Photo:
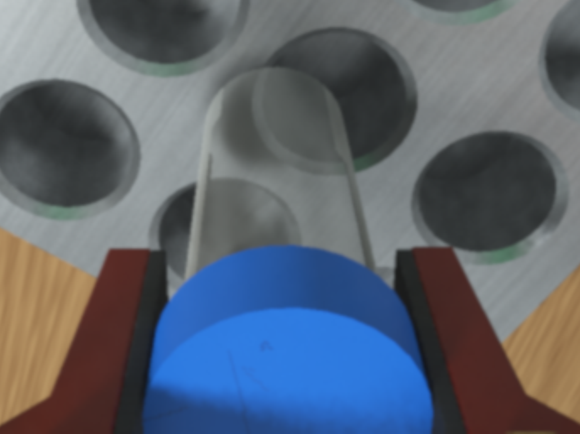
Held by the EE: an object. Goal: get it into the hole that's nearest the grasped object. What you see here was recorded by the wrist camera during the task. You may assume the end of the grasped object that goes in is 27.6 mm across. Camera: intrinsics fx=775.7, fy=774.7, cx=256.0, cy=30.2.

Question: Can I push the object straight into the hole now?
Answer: Not yet. Move the object 12.8 mm right and 1.9 mm closer to the camera. Then guide it straight in.
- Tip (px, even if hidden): (273, 128)
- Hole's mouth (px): (334, 104)
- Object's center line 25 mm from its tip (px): (277, 197)
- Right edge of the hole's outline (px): (407, 95)
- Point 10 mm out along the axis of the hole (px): (339, 127)
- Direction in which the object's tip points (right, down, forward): [0.00, -0.36, 0.93]
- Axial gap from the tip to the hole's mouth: 3.3 mm
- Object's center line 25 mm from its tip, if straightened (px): (277, 197)
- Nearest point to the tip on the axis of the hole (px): (336, 111)
